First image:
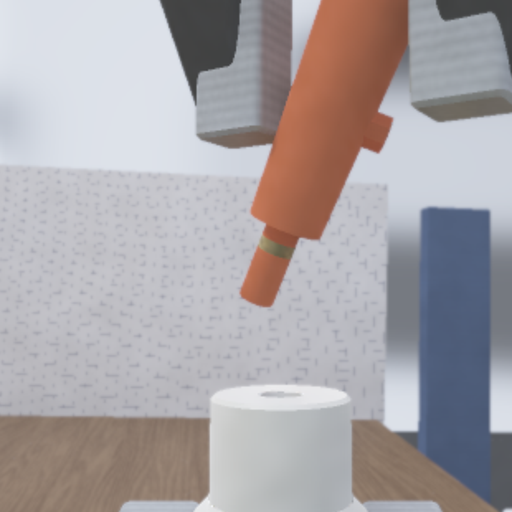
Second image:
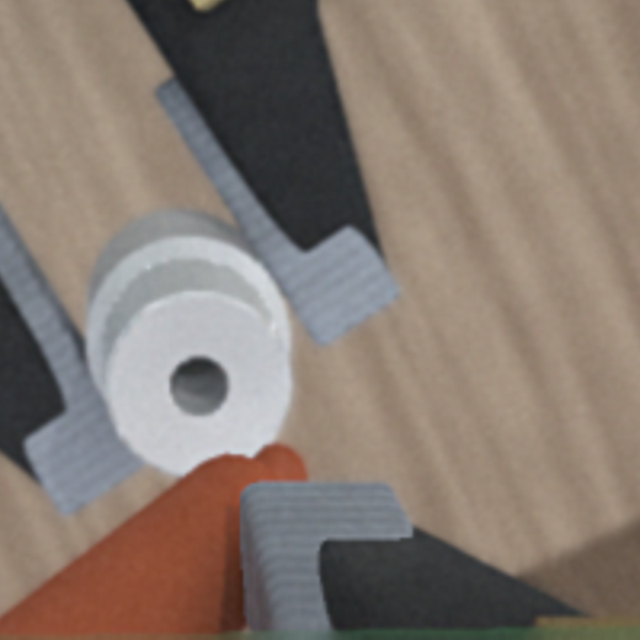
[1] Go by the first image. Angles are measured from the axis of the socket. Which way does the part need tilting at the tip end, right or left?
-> Right
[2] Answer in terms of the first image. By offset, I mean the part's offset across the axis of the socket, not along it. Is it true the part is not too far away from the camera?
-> No
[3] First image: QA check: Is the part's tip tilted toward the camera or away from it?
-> The tip is tilted 17° away from the camera.
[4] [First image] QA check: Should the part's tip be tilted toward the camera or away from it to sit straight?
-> The tip should be tilted 17° toward the camera.
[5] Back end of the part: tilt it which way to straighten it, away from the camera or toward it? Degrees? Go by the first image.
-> Away from the camera, 17°
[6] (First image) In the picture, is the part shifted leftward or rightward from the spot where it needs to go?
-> It's shifted leftward.
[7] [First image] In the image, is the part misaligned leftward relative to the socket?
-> Yes
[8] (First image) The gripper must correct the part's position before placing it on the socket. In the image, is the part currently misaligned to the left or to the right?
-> To the left
